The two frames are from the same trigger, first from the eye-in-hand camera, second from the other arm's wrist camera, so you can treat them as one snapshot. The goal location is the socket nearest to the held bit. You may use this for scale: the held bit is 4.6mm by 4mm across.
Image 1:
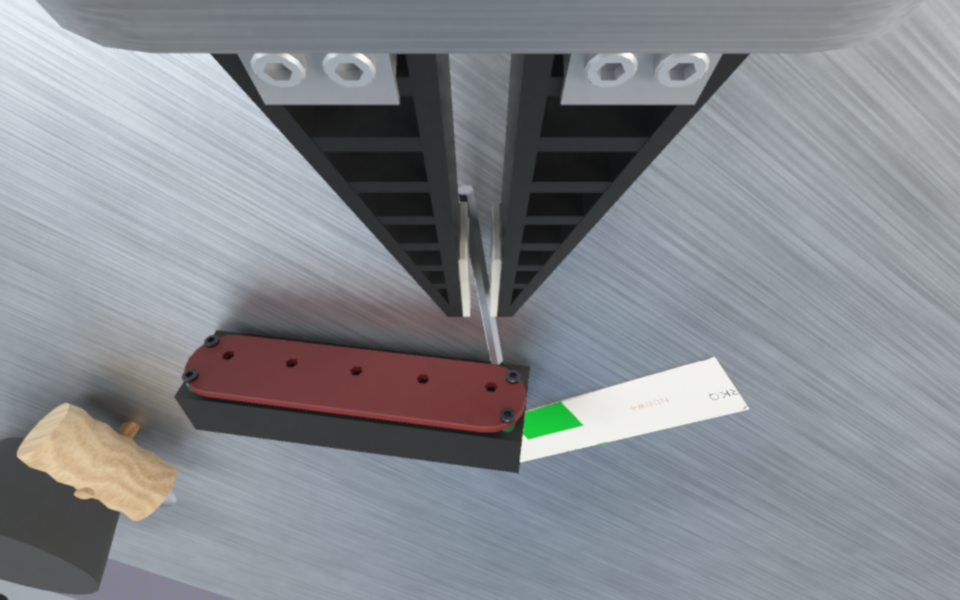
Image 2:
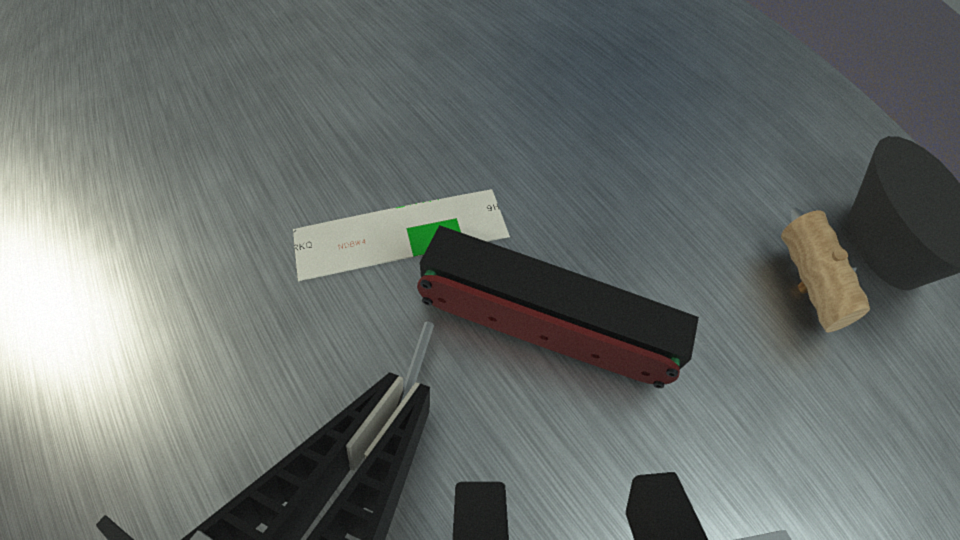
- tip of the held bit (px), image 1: (496, 360)
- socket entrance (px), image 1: (491, 387)
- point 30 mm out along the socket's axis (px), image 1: (492, 331)
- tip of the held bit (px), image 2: (429, 323)
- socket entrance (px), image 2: (441, 300)
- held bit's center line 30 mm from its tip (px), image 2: (410, 381)
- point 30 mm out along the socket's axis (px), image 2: (415, 356)
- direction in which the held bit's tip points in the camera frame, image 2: [0.24, -0.80, 0.55]
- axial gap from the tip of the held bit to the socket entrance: 12 mm
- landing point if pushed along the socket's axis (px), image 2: (439, 302)
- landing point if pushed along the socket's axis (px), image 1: (495, 380)

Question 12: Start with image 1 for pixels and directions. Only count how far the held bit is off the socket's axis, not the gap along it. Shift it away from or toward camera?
Toward

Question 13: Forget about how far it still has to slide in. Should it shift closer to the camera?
Yes

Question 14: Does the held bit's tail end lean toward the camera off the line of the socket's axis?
yes

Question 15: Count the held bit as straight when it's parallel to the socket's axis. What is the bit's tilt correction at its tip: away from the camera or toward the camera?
The tip needs 2° toward the camera.

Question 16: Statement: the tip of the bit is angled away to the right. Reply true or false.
true

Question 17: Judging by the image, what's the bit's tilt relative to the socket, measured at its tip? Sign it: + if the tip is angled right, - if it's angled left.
7°

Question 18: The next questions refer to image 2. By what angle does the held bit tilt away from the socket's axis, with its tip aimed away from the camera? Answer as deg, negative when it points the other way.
4

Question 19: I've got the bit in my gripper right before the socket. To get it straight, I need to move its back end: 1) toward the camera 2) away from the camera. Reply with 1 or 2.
2
